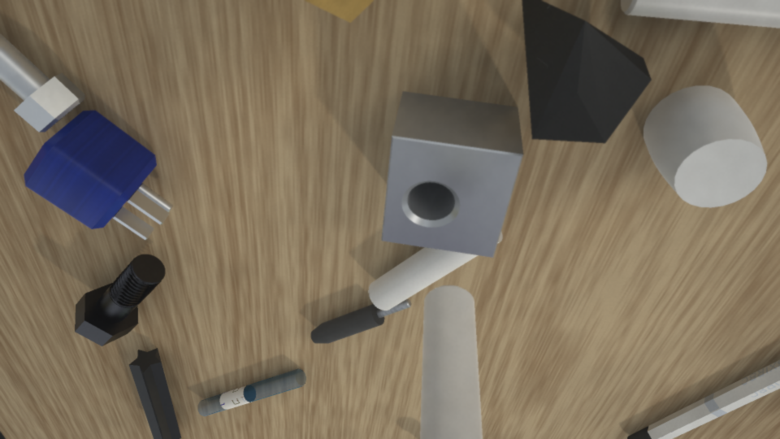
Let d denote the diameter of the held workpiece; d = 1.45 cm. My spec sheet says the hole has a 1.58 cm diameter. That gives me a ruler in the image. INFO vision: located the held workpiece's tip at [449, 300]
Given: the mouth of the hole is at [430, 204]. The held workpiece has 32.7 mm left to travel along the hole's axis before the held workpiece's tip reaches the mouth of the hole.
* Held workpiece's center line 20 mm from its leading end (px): [449, 359]

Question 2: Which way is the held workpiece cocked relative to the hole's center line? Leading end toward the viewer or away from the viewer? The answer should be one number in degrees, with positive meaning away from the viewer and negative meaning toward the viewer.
-2

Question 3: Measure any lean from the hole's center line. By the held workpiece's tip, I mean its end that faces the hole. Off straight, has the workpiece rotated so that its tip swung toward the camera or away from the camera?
Toward the camera
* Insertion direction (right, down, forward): [0.13, -0.63, 0.77]
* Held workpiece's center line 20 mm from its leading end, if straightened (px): [445, 356]
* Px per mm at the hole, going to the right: 3.0
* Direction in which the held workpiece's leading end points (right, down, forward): [0.07, -0.66, 0.74]

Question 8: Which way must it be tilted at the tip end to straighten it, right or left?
right

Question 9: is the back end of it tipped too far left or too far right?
right

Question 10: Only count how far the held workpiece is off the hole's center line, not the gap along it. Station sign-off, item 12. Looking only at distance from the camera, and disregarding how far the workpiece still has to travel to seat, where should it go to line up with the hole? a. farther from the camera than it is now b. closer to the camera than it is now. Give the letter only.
b
